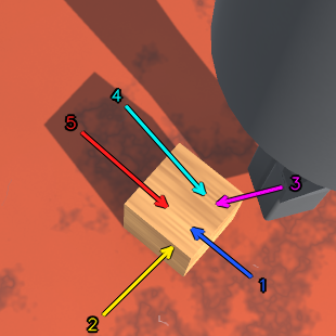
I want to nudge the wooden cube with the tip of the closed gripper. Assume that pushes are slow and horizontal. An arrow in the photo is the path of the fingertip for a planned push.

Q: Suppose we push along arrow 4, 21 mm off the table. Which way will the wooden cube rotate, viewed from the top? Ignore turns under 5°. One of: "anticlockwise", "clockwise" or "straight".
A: clockwise
